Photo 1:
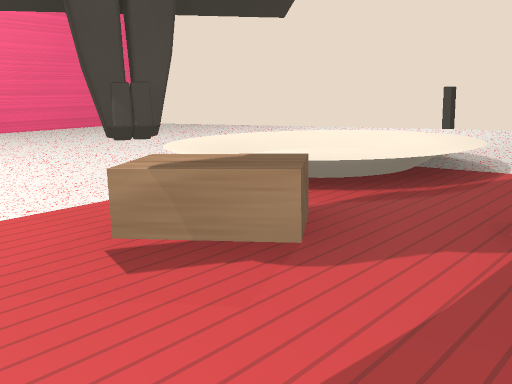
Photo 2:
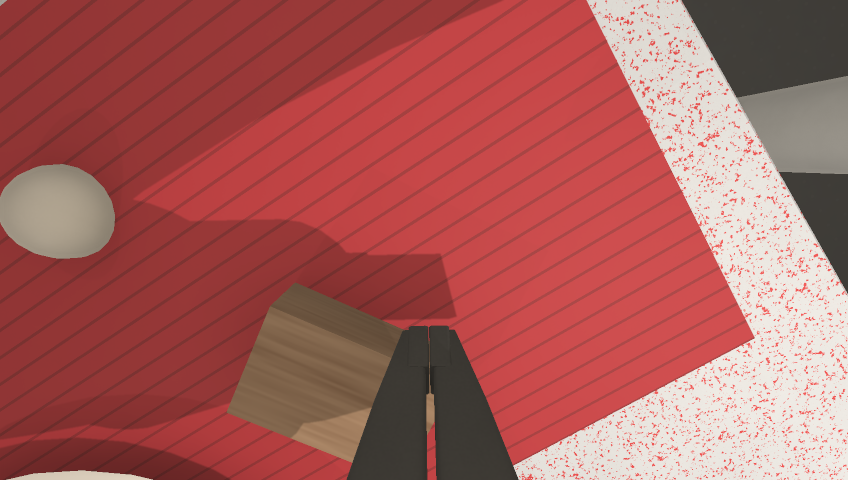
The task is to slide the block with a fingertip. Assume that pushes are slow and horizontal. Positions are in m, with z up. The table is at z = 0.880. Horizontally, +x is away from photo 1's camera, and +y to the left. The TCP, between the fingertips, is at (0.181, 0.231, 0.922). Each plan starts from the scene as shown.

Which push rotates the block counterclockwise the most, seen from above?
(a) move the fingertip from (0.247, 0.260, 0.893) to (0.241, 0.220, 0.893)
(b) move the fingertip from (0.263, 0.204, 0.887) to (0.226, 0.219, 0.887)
(b)

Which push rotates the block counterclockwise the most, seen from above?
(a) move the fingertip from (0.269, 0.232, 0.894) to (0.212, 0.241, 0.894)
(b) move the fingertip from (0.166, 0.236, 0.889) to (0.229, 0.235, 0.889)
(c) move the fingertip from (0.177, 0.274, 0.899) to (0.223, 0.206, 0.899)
(a)

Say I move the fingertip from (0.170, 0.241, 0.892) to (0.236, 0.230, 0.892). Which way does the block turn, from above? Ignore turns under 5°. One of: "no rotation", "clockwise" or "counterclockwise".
clockwise

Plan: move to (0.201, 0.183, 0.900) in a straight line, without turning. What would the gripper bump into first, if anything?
The block

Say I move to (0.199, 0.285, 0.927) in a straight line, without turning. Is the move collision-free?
Yes.
